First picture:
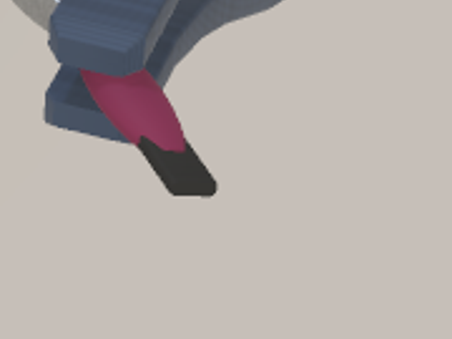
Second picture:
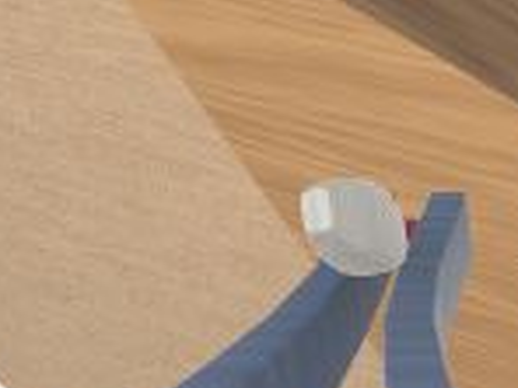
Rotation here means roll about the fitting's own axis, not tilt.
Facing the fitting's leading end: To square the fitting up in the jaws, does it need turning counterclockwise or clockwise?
Counterclockwise
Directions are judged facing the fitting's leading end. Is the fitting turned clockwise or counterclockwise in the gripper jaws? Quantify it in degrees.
13° clockwise
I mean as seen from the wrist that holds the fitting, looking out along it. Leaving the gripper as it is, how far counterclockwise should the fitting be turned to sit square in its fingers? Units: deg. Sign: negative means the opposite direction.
-13
